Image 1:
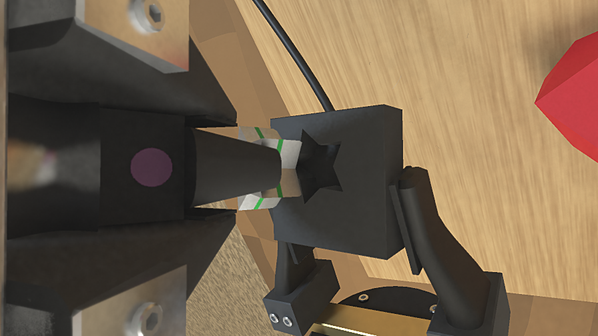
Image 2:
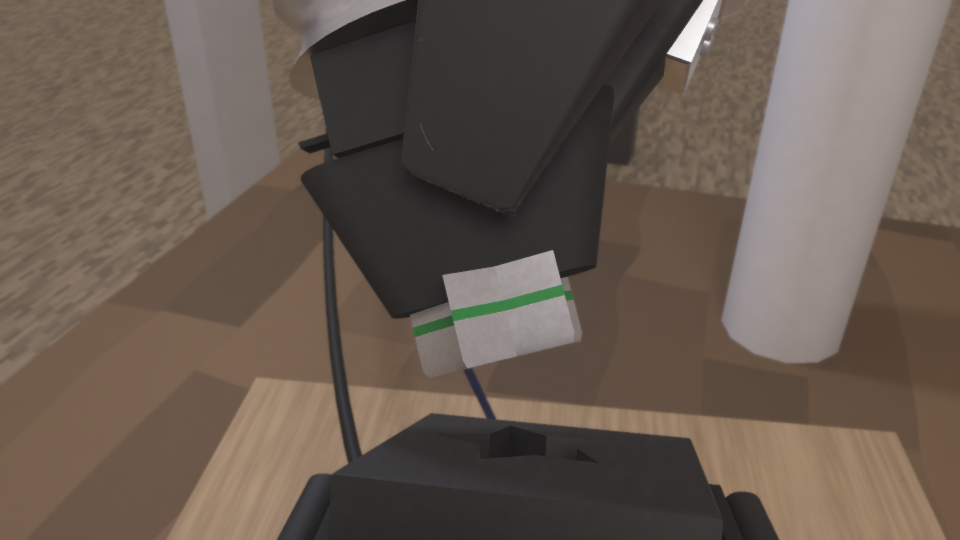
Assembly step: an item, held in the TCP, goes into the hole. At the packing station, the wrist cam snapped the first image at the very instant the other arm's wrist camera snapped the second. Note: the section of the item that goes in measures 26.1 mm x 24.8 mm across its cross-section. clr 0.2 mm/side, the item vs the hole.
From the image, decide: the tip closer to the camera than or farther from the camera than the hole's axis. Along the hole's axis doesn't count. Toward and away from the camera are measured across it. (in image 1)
Farther

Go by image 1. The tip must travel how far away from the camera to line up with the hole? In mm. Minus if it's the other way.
-3.2

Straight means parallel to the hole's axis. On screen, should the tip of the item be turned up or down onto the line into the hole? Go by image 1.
up

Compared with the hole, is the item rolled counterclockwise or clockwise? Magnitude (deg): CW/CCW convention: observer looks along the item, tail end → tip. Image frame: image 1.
0°

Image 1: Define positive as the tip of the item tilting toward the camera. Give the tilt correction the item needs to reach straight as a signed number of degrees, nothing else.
-18

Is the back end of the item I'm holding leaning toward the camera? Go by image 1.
No.

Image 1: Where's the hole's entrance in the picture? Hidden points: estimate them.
(313, 166)

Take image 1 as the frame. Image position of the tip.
(282, 168)

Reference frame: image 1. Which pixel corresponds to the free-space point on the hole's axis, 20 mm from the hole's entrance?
(275, 169)

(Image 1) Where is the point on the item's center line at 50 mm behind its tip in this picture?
(98, 166)

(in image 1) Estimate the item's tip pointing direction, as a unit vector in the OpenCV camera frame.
[0.82, 0.01, 0.57]

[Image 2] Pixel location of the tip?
(509, 358)

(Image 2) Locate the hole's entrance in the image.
(525, 443)

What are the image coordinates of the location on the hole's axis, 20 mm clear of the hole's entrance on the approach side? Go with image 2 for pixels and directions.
(533, 311)

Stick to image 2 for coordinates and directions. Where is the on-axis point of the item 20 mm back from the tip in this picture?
(478, 232)

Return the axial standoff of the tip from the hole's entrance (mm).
12.6 mm

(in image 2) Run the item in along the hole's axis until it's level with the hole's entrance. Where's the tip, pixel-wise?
(504, 441)

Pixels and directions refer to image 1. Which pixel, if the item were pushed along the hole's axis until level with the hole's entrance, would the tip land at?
(306, 166)

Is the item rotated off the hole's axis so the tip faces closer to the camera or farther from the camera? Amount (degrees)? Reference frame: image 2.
Closer, 6°

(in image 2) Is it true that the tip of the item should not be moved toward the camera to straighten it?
Yes
